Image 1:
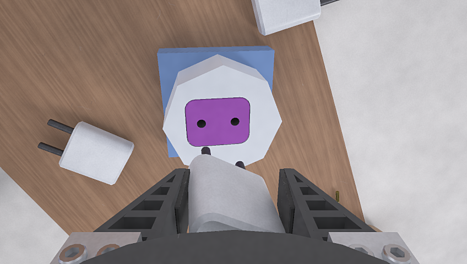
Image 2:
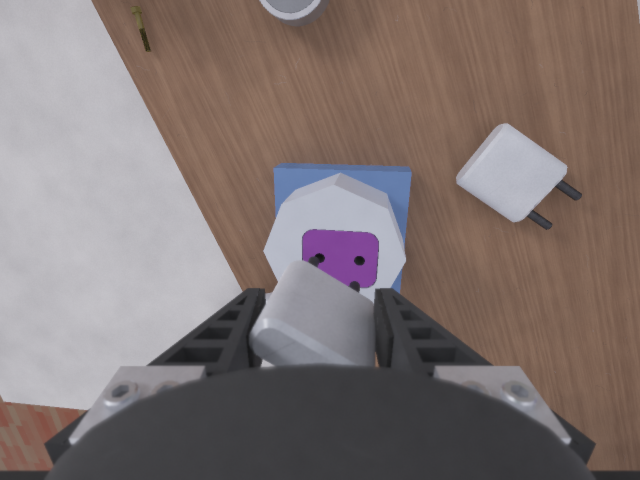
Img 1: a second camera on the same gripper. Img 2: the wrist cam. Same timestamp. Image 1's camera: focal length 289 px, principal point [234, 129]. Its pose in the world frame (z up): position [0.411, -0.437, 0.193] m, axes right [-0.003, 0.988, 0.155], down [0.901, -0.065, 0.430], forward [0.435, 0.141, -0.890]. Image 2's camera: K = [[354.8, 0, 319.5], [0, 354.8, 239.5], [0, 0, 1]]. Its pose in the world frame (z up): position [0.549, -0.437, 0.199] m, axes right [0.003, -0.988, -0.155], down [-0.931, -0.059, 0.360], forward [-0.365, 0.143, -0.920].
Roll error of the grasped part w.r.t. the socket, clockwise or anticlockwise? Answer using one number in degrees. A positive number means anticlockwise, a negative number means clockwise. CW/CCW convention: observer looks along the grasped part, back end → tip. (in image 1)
-30
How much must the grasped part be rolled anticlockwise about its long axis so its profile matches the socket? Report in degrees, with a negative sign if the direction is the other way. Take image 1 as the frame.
30
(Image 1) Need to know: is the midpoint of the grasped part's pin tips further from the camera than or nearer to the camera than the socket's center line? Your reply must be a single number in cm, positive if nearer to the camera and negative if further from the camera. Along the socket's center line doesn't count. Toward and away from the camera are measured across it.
-0.60
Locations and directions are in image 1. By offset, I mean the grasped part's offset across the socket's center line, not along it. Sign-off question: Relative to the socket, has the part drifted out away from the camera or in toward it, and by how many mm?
Out away from the camera, 6.0 mm
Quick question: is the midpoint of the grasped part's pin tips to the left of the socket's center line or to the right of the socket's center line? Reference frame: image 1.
left
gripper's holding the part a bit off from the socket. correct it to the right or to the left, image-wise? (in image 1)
to the right
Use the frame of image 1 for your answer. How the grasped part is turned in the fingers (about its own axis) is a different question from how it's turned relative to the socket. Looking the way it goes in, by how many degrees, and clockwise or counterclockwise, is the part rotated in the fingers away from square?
It's rotated 30° clockwise away from square.
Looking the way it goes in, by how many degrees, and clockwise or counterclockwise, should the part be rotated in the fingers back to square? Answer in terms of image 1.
It should be rotated 30° counterclockwise back to square.
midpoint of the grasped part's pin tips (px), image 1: [222, 157]
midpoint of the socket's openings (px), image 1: [218, 122]
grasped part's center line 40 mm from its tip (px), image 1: [235, 213]
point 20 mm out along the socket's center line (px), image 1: [222, 139]
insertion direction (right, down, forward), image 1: [-0.16, -0.43, 0.89]
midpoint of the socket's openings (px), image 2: [339, 259]
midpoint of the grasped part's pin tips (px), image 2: [334, 273]
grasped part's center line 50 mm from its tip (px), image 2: [313, 356]
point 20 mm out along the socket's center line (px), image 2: [334, 278]
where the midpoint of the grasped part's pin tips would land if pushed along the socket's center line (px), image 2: [341, 247]
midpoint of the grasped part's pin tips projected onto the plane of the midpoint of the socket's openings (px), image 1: [217, 132]
